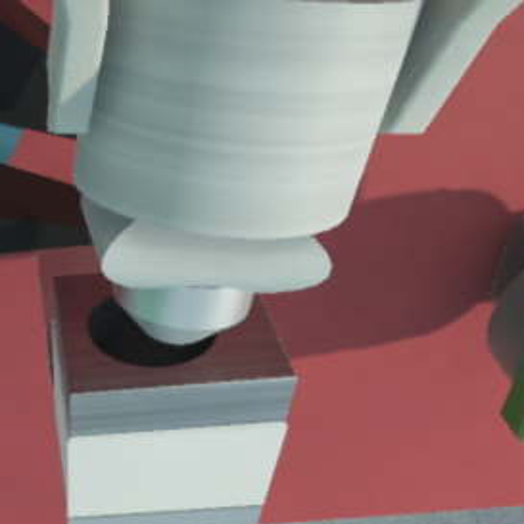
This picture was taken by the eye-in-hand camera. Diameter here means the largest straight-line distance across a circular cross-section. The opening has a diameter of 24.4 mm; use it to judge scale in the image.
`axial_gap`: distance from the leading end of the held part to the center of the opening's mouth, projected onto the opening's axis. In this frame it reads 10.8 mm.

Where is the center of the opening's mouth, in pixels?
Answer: [151, 324]
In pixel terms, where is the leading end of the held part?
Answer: [172, 329]
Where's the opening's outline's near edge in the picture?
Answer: [146, 364]
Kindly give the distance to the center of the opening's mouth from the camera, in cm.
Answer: 15.6 cm
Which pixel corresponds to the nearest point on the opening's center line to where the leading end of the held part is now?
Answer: [156, 279]
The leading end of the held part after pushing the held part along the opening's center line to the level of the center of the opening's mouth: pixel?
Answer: [166, 375]
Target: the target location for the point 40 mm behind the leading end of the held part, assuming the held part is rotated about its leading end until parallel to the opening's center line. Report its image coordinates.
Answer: [201, 97]
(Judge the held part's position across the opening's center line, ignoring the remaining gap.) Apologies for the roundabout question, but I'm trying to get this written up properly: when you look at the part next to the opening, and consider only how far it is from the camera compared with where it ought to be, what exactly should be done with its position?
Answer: Move it farther from the camera
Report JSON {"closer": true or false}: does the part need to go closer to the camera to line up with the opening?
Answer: {"closer": false}
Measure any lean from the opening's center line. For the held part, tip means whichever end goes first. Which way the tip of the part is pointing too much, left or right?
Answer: It points too much to the left.
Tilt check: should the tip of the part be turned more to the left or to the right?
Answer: right
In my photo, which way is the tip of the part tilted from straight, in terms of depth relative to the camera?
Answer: Toward the camera
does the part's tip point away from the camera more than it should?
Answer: no
